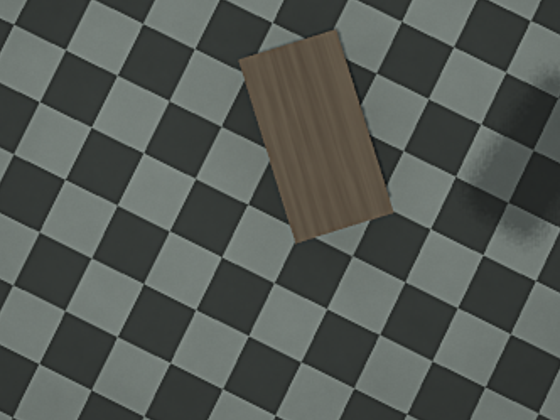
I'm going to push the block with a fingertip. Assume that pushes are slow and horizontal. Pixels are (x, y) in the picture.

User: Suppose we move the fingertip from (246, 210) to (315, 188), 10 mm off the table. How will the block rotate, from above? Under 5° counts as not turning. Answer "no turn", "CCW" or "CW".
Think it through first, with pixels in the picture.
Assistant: In the picture, it goes mostly right.
The center of mass is at (313, 135).
The push's line passes below the center of mass.
Pushing right, below the center of mass, turns it counterclockwise.
Answer: CCW
